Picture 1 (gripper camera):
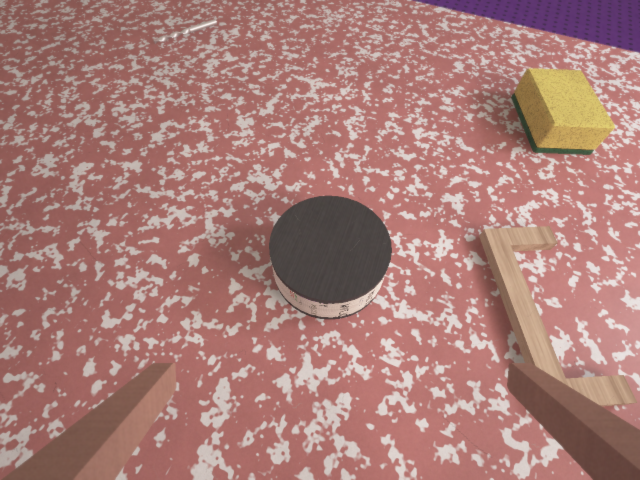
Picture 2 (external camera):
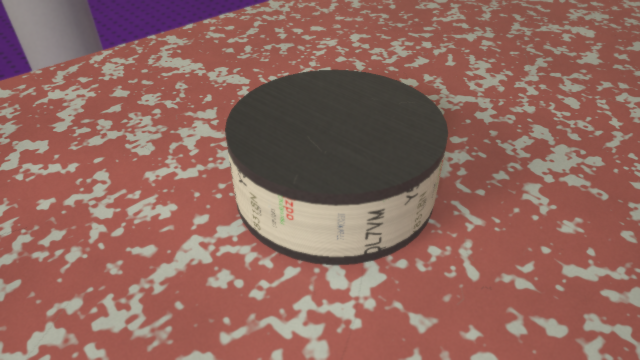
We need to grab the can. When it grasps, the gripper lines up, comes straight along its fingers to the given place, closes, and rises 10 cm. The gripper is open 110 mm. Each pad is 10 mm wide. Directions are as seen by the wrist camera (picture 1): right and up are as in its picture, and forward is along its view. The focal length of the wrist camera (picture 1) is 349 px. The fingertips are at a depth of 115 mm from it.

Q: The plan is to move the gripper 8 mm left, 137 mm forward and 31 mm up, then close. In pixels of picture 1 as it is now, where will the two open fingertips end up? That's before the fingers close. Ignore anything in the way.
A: (243, 258) and (395, 259)

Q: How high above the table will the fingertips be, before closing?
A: 20 mm

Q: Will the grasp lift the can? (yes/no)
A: yes

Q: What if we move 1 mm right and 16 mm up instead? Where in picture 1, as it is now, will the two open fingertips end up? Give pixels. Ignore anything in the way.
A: (177, 326) and (509, 326)

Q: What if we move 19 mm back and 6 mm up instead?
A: (146, 379) and (545, 379)

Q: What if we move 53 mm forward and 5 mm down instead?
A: (222, 341) and (449, 342)

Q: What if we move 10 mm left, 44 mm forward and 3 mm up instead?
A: (194, 331) and (434, 331)
